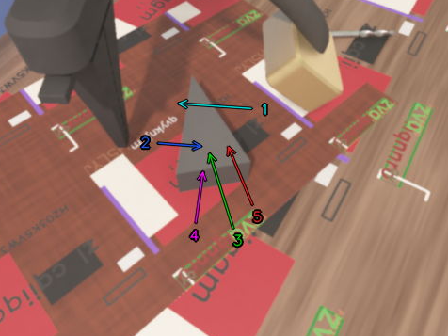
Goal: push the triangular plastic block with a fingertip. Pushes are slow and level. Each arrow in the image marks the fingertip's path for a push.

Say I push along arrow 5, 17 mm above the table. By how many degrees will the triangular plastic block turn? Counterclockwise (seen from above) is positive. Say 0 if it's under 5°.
21
